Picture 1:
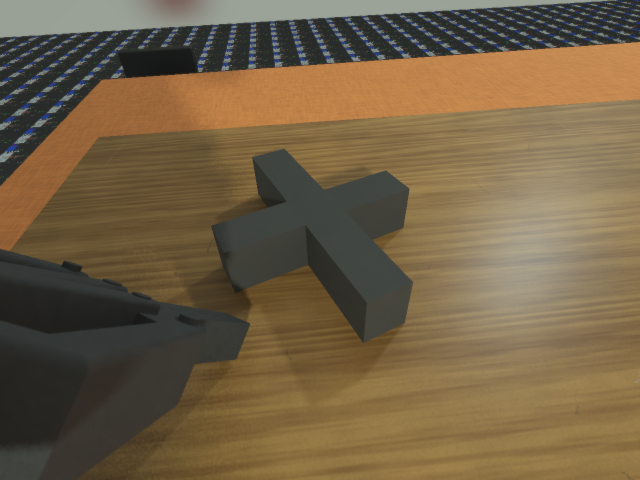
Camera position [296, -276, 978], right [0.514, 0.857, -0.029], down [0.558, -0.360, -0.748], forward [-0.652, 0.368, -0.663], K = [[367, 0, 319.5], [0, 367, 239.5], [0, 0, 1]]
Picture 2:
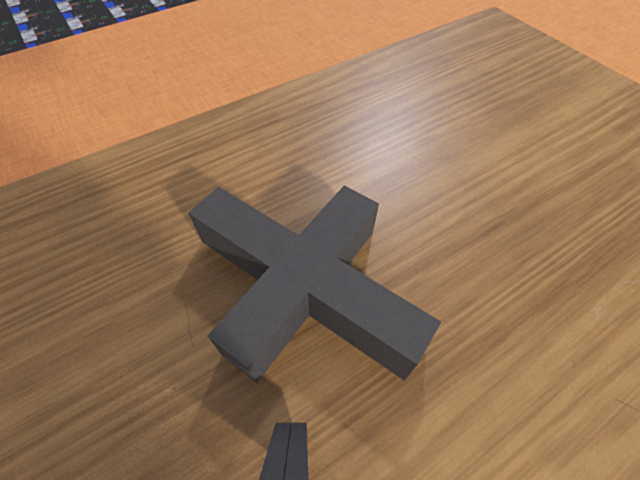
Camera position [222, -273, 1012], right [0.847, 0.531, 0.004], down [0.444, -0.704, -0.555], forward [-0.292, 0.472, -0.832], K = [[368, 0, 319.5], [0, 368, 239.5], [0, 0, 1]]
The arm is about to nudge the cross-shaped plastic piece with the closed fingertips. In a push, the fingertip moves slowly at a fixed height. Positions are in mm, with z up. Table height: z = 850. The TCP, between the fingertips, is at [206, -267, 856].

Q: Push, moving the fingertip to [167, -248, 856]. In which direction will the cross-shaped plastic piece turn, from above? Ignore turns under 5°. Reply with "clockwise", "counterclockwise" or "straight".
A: clockwise

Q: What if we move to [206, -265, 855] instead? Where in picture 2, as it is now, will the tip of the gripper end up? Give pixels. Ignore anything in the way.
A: [294, 438]
